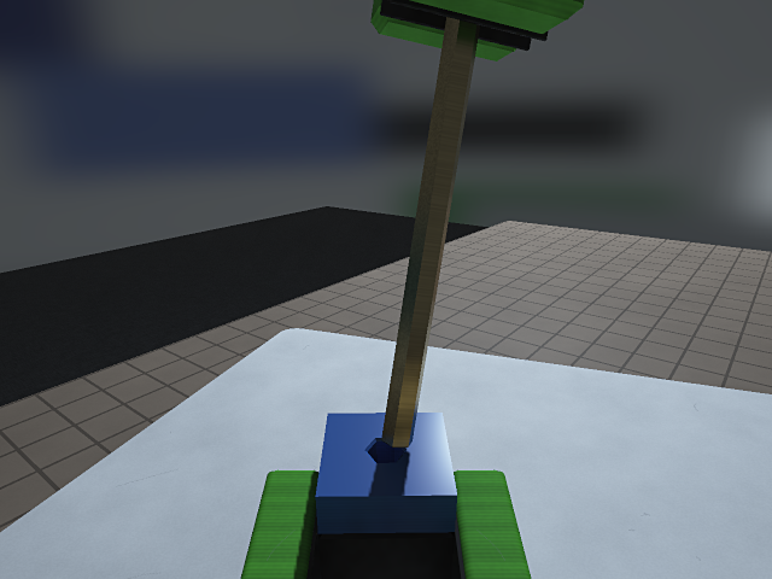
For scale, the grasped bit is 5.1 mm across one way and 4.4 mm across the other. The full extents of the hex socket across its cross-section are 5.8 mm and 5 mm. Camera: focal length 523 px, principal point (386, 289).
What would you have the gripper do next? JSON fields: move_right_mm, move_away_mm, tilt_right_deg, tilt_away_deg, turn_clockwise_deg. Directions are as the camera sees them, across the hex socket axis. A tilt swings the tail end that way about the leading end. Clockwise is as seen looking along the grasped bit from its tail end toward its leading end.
{"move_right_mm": -1.7, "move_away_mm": -0.2, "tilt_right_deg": -8, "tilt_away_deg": -16, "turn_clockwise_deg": 11}
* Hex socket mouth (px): (385, 449)
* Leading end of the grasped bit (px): (396, 442)
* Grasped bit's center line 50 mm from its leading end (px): (449, 112)
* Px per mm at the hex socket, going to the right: 6.4
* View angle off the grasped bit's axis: 66°
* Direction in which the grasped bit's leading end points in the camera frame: [-0.15, 0.98, 0.14]
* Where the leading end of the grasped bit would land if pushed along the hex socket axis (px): (396, 449)
